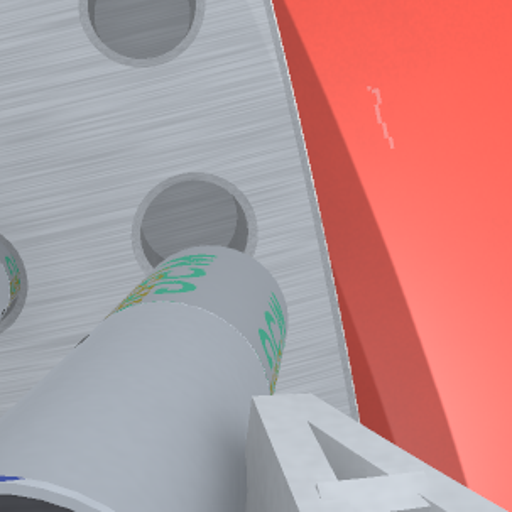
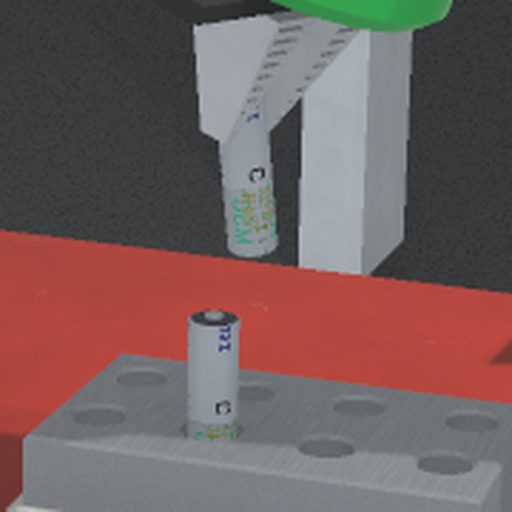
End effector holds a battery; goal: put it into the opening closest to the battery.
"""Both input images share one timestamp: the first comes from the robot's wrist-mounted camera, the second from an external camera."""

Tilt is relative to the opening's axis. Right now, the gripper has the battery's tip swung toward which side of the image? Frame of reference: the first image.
Right

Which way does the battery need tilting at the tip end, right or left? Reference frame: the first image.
Left

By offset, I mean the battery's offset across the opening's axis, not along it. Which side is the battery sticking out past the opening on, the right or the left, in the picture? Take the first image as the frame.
left

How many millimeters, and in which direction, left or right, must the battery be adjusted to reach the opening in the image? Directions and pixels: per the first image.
0.9 mm, right
